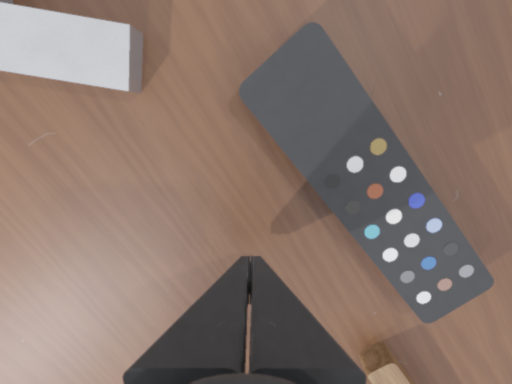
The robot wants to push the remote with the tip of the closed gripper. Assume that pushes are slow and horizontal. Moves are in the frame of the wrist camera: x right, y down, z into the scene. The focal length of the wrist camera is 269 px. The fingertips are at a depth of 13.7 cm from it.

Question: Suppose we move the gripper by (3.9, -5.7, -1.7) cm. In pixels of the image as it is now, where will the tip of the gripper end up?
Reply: (337, 141)

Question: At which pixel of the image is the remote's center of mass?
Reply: (372, 192)

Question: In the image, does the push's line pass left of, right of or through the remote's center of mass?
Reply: Left of it

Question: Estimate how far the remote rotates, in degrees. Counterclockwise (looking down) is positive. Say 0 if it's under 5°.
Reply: -20
